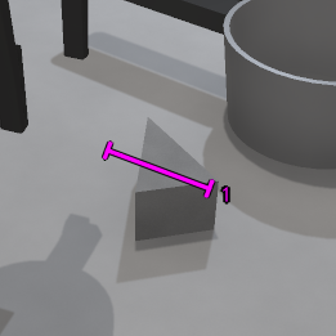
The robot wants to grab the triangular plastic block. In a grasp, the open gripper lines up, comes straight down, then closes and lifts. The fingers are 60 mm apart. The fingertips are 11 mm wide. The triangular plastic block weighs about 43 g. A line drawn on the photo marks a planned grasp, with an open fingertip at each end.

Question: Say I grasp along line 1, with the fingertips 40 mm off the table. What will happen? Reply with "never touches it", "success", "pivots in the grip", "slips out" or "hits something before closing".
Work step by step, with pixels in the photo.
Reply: Open fingertips: [107, 150] and [209, 188]
Way in: clear.
Between the pads: nothing. They close 7 mm short of it.
Answer: never touches it
